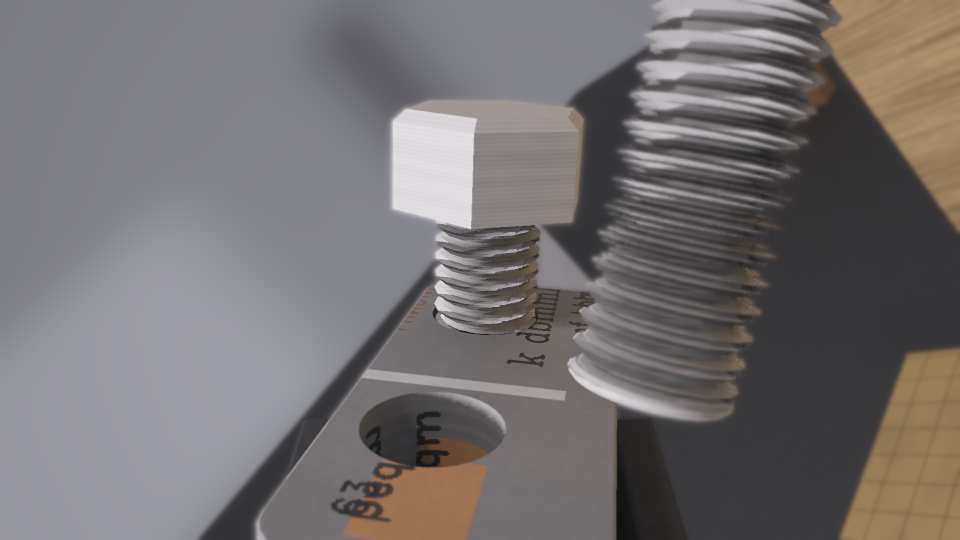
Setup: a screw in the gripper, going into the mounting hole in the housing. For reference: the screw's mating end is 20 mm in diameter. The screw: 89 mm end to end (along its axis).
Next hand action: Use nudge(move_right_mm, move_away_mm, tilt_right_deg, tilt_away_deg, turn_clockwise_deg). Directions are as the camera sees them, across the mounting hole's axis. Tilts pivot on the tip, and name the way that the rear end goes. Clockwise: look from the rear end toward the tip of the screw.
nudge(-26.9, 9.5, -9, -11, 0)

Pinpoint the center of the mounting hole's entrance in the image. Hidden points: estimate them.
(432, 426)

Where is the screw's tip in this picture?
(647, 390)

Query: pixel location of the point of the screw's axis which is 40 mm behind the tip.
(734, 44)

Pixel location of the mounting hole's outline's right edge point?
(505, 431)

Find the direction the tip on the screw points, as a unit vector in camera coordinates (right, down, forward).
[-0.20, 0.97, 0.16]

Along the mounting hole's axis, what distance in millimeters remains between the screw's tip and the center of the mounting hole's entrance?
13 mm

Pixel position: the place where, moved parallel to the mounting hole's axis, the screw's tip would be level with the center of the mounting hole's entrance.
(636, 482)
